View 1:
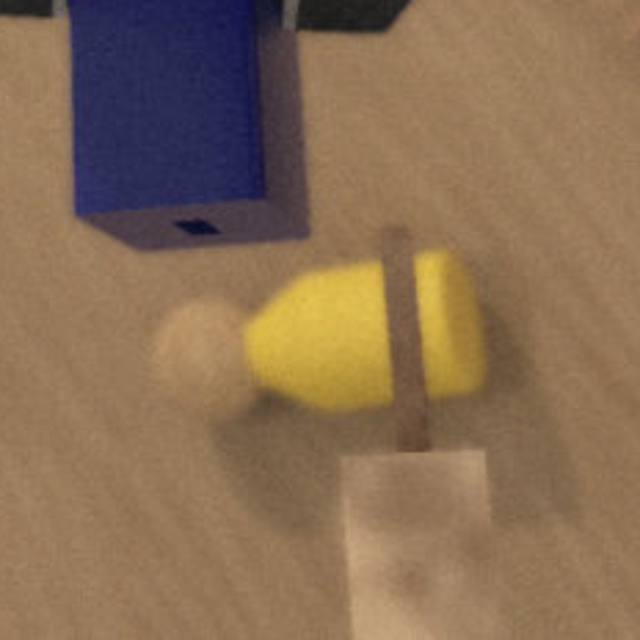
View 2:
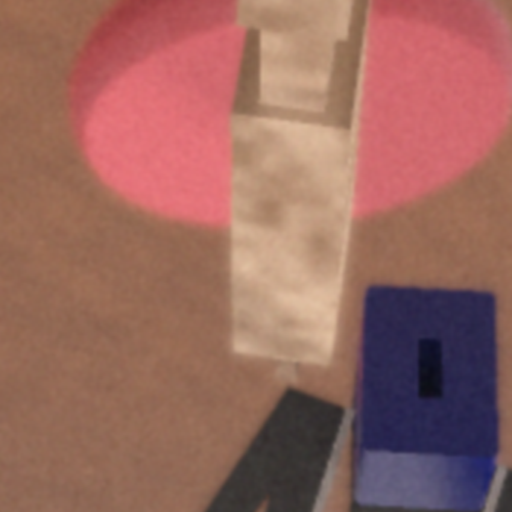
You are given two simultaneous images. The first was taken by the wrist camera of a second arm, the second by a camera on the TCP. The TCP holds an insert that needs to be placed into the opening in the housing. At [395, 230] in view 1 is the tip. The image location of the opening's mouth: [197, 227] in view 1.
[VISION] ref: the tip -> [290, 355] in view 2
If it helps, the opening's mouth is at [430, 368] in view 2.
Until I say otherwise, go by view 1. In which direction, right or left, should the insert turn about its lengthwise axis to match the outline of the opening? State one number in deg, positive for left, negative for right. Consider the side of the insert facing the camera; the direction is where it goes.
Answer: +6
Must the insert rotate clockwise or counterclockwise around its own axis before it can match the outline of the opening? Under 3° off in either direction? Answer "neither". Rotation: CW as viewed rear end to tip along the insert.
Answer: Counterclockwise
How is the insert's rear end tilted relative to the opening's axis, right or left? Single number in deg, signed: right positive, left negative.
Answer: +1
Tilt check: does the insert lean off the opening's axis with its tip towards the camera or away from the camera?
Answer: Towards
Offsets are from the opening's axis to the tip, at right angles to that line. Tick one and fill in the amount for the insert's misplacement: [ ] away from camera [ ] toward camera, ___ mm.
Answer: Toward camera, 1.9 mm
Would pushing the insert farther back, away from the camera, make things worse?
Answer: No
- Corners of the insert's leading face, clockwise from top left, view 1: [377, 226], [408, 224], [412, 233], [382, 235]
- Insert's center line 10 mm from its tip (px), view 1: [414, 436]
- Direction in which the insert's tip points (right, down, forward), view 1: [-0.04, -0.96, 0.29]
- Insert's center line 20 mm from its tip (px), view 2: [295, 218]
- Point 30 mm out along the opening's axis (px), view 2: [467, 179]
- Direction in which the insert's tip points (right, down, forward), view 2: [0.01, 0.63, 0.77]
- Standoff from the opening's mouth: 0.9 mm
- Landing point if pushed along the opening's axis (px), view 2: [289, 360]
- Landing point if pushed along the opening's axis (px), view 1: [393, 212]
